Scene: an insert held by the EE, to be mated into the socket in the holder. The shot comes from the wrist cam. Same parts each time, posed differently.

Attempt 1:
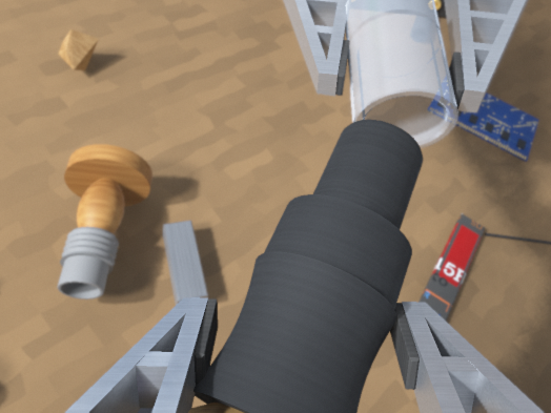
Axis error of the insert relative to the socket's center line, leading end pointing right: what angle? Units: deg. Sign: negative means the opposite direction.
+22
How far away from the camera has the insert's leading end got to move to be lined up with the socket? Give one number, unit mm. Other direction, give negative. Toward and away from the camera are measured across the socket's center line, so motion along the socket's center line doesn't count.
+3.2
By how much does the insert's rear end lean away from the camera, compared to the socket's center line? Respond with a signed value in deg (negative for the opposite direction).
-6
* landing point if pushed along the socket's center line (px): (378, 120)
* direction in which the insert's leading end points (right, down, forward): [0.39, -0.77, 0.50]

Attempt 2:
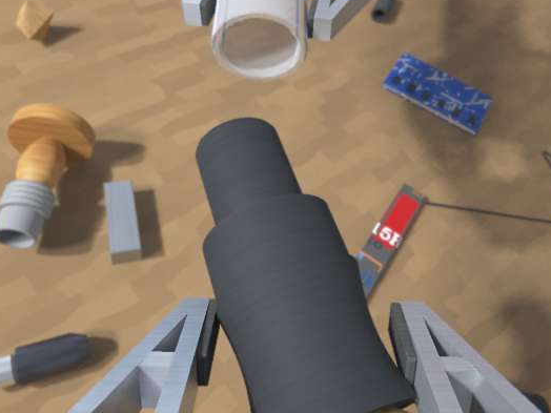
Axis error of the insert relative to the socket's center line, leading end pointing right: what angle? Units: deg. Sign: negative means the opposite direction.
-20
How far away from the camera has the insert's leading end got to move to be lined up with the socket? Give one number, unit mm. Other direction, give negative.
-1.8
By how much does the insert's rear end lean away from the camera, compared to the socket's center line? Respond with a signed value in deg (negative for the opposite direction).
-4
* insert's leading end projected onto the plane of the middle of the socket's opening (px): (244, 52)
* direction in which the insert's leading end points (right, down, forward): [-0.33, -0.78, 0.52]

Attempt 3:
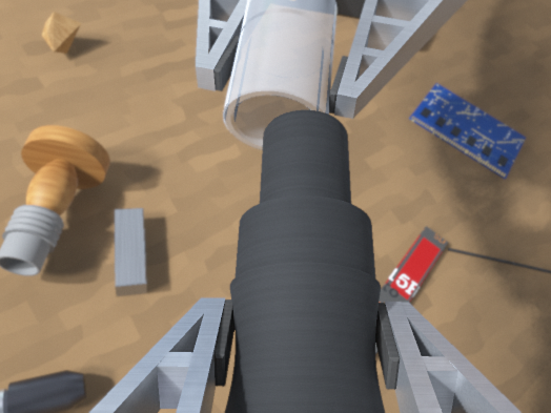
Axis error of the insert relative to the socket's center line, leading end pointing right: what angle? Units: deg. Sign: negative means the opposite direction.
-5
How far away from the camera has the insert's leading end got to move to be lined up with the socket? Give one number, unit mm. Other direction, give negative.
+1.2
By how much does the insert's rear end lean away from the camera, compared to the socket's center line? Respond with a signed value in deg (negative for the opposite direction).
0
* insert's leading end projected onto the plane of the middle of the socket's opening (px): (306, 125)
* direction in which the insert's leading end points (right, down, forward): [0.01, -0.84, 0.54]

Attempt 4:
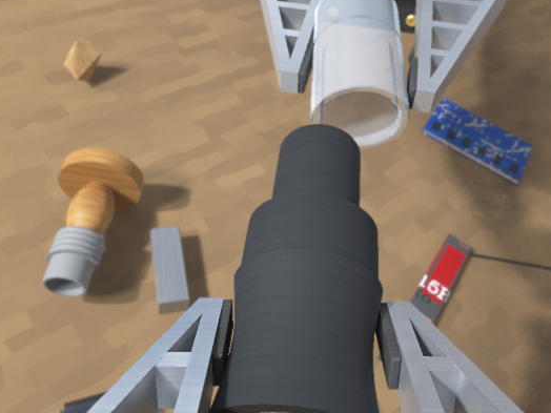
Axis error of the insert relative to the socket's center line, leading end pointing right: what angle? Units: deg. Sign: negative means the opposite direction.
+3
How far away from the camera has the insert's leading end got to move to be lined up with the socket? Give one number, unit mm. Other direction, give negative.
+0.9
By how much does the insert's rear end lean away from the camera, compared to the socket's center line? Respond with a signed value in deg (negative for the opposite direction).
-6
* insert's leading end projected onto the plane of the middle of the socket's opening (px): (320, 118)
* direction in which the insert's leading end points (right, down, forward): [0.10, -0.74, 0.67]

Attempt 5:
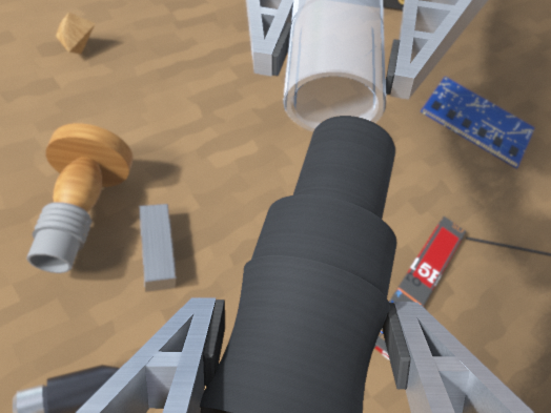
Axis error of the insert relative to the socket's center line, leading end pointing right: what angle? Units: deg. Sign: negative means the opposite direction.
+12
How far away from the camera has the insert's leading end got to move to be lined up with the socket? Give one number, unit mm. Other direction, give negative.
-0.7
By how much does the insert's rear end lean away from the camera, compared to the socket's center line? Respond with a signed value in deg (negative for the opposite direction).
-2
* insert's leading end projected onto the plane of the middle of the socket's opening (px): (354, 108)
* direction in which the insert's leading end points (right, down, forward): [0.27, -0.80, 0.54]

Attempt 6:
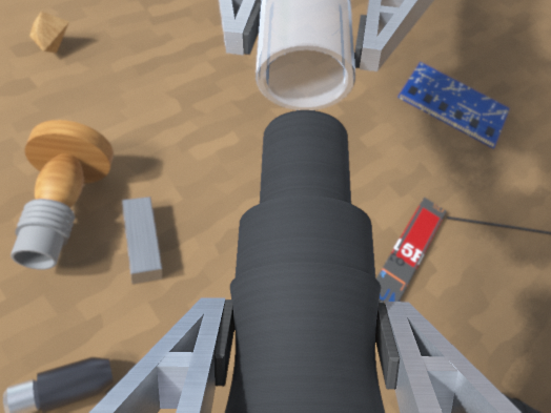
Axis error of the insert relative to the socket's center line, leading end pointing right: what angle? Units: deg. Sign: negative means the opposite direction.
0
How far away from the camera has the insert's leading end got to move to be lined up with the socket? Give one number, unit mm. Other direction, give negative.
0.0
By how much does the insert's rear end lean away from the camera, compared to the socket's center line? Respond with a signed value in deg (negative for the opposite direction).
0
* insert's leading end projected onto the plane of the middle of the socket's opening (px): (305, 80)
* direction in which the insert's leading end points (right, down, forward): [0.01, -0.84, 0.54]

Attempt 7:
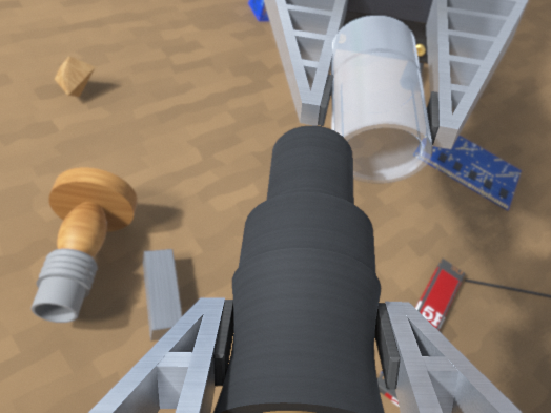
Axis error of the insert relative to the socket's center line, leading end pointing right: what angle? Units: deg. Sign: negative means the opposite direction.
+1
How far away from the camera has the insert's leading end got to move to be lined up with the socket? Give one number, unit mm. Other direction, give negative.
+5.2
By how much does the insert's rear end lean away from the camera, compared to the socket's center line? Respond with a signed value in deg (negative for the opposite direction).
-6
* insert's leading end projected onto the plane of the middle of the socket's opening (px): (312, 146)
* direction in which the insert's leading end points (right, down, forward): [0.06, -0.73, 0.68]

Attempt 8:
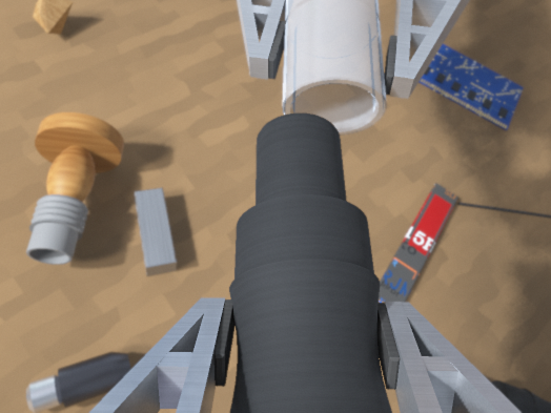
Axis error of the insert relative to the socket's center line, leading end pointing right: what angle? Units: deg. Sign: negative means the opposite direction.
-3
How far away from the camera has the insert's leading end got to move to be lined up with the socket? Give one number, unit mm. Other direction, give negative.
-0.5
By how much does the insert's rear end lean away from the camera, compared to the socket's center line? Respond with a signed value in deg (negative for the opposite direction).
-7
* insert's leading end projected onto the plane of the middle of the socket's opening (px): (298, 111)
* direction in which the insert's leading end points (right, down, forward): [-0.03, -0.82, 0.57]
